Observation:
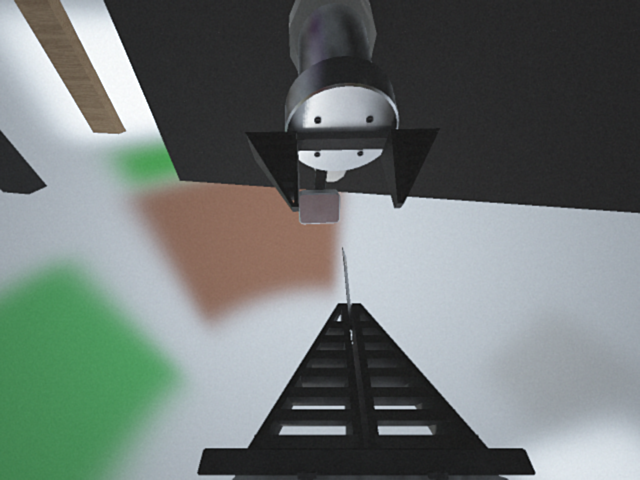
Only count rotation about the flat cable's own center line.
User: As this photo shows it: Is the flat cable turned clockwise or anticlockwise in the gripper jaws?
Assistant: anticlockwise
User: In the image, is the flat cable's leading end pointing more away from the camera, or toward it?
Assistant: away
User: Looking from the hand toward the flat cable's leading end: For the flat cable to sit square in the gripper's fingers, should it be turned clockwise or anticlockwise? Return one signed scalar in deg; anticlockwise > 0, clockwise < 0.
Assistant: -17
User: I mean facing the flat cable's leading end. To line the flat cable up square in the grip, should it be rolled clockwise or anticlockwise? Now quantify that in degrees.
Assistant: 17 deg anticlockwise
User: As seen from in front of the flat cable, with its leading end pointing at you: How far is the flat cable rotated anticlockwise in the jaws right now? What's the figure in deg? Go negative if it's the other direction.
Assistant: -17
